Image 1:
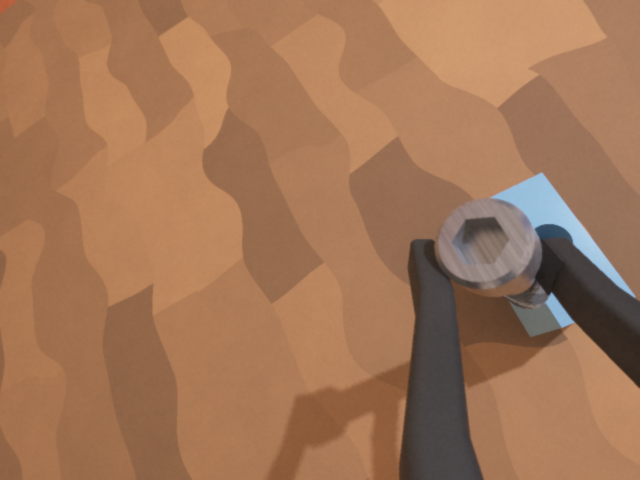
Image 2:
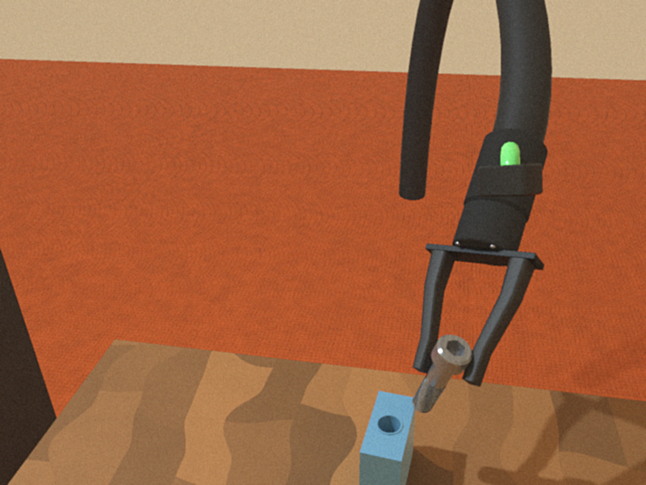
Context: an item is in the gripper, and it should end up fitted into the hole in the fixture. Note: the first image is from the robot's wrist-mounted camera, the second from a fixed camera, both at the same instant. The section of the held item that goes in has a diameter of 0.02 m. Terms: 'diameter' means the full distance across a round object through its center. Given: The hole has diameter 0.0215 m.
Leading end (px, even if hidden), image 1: (528, 289)
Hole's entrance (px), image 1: (550, 242)
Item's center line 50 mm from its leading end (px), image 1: (505, 267)
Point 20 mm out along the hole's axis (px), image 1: (560, 230)
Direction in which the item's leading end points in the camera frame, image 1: [0.59, 0.28, 0.76]
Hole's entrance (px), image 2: (389, 424)
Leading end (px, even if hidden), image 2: (421, 404)
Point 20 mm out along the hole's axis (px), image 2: (389, 408)
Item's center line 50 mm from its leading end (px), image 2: (440, 374)
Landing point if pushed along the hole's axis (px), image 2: (421, 415)
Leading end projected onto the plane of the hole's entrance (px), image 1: (523, 294)
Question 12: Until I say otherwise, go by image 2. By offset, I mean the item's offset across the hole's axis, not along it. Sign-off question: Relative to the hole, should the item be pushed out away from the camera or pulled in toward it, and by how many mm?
In toward the camera, 15.1 mm
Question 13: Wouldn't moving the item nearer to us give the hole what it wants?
Yes
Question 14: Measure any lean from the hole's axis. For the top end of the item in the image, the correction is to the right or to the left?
left
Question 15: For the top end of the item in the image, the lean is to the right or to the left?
right
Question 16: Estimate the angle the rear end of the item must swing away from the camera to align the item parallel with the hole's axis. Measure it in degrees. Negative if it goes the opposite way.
11
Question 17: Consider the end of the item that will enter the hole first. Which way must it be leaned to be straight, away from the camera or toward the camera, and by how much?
Toward the camera, 11°
